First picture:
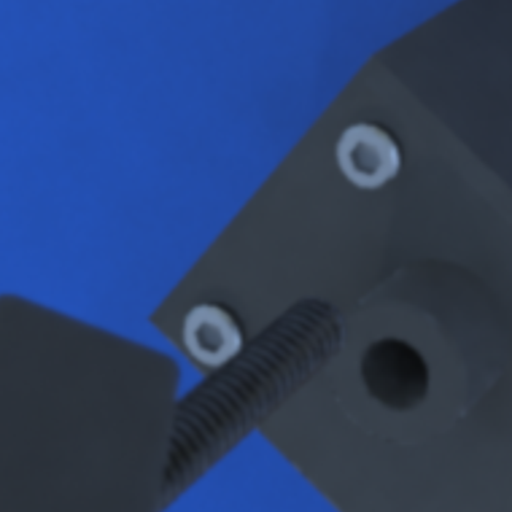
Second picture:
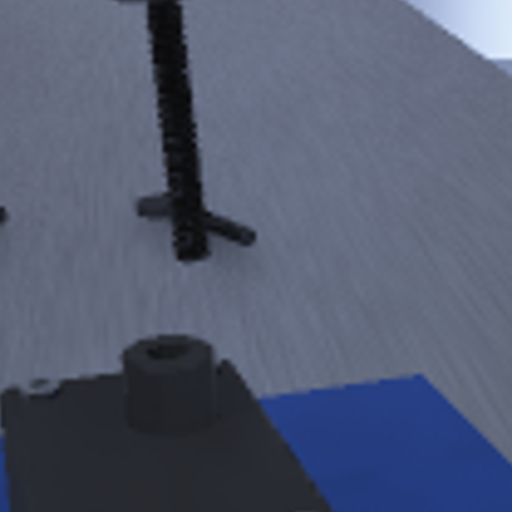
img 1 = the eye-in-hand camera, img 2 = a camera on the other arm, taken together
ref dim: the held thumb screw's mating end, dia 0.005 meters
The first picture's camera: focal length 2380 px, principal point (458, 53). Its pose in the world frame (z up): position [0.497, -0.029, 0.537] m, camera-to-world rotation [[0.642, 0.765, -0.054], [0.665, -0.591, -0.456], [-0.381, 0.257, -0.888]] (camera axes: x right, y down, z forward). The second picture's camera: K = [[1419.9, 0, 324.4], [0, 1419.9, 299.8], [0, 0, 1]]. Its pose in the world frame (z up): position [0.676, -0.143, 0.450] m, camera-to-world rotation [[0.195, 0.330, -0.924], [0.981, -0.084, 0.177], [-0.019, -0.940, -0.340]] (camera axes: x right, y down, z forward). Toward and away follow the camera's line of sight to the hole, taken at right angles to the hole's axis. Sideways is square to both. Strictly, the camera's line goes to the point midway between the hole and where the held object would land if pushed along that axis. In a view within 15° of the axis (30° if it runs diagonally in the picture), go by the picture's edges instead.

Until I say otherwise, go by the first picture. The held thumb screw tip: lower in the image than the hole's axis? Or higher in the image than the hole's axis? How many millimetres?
higher, 6.4 mm
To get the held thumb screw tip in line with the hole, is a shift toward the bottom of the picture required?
yes
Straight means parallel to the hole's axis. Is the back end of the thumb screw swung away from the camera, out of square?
Yes
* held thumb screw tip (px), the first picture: (318, 326)
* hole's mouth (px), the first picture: (393, 374)
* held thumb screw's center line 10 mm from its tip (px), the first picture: (251, 384)
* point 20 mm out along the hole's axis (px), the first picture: (278, 482)
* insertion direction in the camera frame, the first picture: [0.38, -0.26, 0.89]
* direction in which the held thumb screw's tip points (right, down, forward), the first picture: [0.41, -0.30, 0.86]
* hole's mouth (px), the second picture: (168, 350)
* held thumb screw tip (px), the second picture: (192, 256)
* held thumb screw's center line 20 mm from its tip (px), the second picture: (175, 109)
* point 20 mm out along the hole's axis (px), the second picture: (159, 202)
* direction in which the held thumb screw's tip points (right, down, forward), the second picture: [0.08, 0.93, 0.36]
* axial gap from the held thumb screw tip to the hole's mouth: 10.4 mm
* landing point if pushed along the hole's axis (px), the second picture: (196, 330)
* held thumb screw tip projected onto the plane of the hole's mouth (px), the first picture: (377, 277)
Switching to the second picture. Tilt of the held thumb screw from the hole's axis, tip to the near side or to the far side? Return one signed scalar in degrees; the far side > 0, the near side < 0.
+0.9
